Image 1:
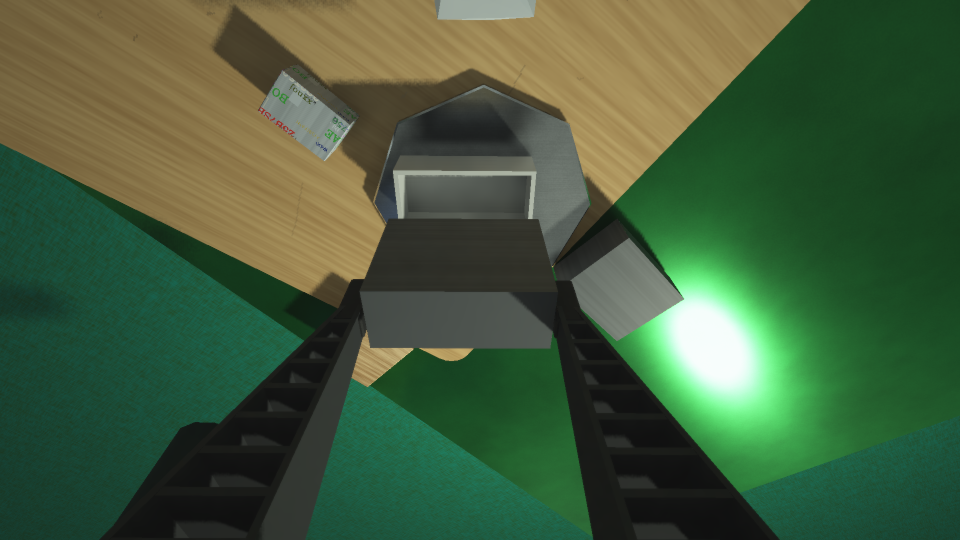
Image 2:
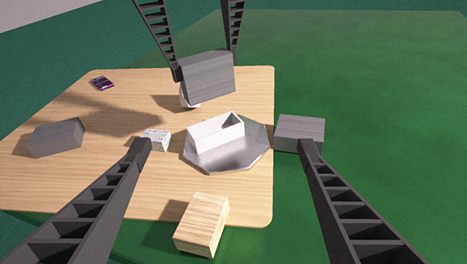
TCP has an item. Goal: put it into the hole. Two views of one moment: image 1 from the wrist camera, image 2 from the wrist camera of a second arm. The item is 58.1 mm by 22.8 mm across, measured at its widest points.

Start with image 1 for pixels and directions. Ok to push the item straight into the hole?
Yes. It's lined up and straight, so guide it straight in.
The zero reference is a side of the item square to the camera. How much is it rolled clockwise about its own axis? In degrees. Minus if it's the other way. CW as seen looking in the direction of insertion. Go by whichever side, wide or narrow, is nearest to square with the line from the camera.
-4
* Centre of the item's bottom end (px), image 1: (464, 244)
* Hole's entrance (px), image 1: (465, 202)
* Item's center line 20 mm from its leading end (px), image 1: (462, 271)
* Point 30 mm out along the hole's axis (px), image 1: (463, 231)
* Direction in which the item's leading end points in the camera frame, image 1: [0.00, -0.55, 0.83]
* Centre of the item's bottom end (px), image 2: (210, 94)
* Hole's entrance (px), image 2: (214, 124)
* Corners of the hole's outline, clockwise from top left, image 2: (188, 127), (231, 111), (241, 122), (195, 139)
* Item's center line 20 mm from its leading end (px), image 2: (207, 79)
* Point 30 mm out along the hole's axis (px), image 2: (211, 105)
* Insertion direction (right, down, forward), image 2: [0.08, 0.78, 0.62]
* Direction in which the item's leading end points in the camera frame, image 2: [0.08, 0.78, 0.62]
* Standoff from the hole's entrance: 44 mm
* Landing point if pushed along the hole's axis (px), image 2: (214, 123)
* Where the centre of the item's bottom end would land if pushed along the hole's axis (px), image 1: (466, 199)
